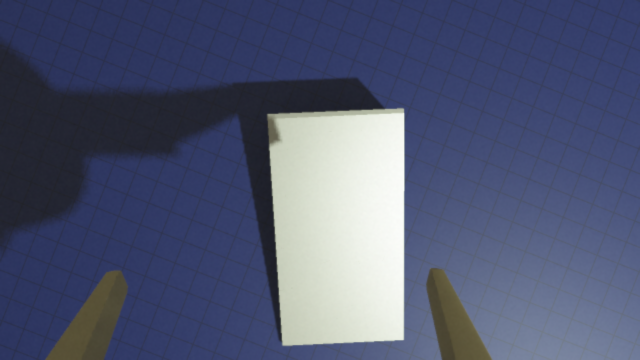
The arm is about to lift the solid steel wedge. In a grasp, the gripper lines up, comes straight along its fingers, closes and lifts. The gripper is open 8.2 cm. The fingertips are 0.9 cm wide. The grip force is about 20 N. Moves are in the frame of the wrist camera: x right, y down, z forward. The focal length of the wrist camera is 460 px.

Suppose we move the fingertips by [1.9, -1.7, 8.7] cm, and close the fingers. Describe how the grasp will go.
It's held firmly, and lifts cleanly.

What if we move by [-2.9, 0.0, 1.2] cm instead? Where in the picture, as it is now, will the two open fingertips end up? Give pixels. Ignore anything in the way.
[43, 269] and [320, 267]

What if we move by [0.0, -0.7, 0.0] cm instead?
[124, 251] and [428, 248]

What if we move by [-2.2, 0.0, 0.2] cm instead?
[48, 277] and [348, 274]

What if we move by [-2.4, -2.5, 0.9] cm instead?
[54, 184] and [339, 182]

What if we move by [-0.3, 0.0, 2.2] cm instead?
[144, 263] and [402, 261]

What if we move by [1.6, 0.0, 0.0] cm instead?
[185, 278] and [488, 276]

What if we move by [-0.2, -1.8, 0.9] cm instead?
[131, 210] and [414, 208]
